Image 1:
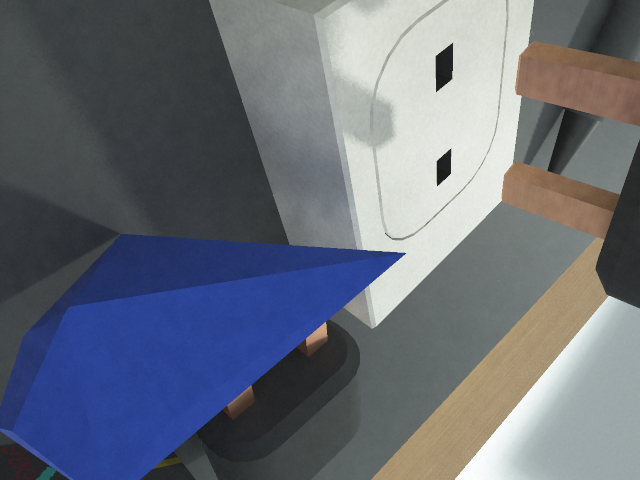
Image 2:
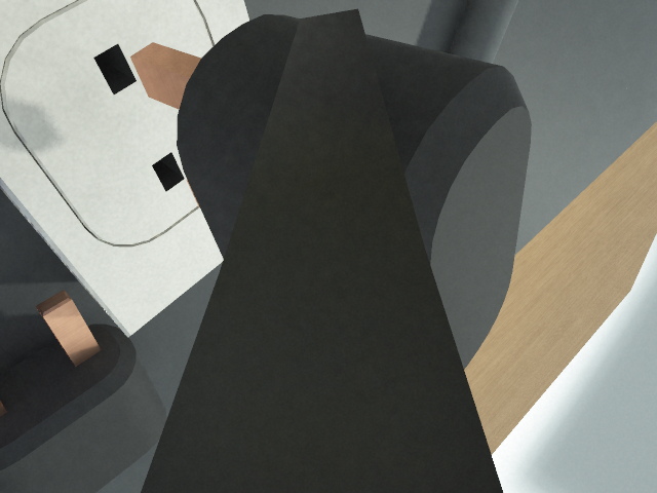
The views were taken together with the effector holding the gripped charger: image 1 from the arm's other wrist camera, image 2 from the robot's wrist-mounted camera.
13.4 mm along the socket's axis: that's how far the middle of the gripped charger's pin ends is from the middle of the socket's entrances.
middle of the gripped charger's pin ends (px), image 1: (513, 129)
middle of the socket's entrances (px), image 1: (444, 122)
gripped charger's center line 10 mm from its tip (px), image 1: (577, 148)
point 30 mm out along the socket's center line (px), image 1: (612, 191)
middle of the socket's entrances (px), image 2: (144, 125)
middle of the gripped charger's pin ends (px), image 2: (176, 133)
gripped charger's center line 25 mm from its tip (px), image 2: (296, 186)
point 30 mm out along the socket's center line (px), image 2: (250, 197)
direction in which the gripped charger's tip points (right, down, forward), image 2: [-0.76, -0.39, 0.52]
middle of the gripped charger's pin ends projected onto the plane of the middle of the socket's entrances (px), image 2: (133, 105)
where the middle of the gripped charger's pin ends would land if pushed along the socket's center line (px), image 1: (443, 102)
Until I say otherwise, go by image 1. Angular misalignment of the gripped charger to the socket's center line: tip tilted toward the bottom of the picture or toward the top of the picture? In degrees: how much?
4.8 degrees down
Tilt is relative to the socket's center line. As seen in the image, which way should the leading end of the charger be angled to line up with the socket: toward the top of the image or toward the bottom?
top
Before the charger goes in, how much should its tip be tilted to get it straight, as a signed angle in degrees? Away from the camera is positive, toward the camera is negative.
+4.7°
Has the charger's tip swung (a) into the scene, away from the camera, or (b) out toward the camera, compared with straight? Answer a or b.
b
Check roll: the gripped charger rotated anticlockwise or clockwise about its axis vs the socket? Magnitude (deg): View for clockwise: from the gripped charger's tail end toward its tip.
1.4 degrees clockwise
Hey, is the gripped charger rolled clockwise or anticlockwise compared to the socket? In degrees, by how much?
1.4 degrees clockwise
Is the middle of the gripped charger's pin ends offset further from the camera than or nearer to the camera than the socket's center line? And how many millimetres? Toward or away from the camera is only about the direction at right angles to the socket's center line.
3.1 mm nearer
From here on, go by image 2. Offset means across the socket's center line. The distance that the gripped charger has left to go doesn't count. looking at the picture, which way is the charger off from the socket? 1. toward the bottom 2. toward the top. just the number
2
